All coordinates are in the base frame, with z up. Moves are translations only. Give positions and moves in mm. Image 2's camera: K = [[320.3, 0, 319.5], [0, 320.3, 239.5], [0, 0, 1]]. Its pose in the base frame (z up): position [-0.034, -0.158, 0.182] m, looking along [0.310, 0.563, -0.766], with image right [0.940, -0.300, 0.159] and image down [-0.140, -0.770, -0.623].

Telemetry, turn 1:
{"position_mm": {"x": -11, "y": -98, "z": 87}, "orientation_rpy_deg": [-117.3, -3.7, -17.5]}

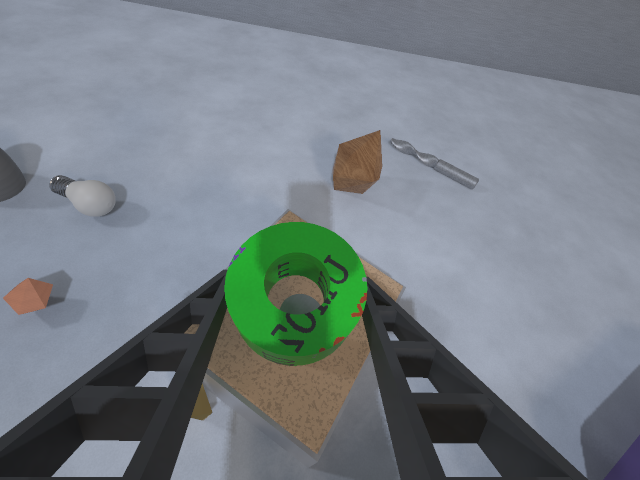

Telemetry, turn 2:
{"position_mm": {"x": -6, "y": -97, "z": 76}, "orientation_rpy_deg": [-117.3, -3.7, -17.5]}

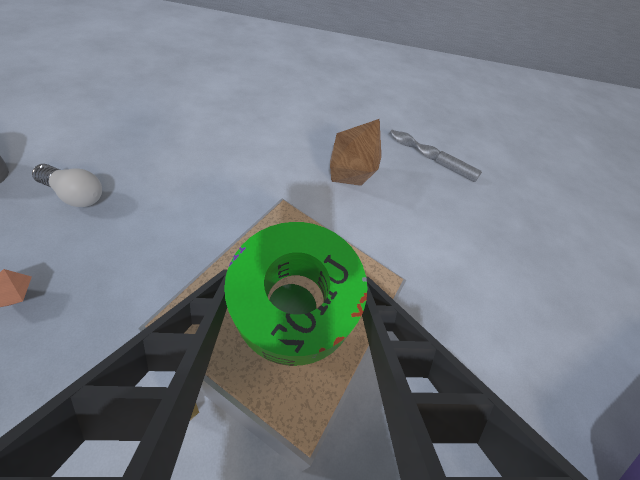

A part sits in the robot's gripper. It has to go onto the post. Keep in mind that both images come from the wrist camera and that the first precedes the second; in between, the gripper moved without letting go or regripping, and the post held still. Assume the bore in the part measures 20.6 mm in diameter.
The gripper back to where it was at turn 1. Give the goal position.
{"x": -11, "y": -98, "z": 87}
